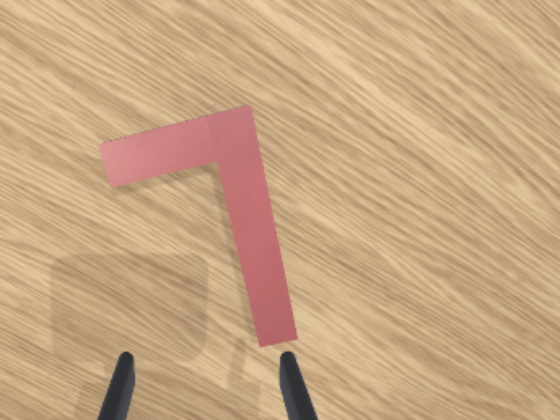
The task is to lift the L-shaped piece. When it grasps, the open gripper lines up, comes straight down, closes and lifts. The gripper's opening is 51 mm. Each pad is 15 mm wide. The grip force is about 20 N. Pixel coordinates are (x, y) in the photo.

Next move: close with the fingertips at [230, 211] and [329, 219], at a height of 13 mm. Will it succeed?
No.
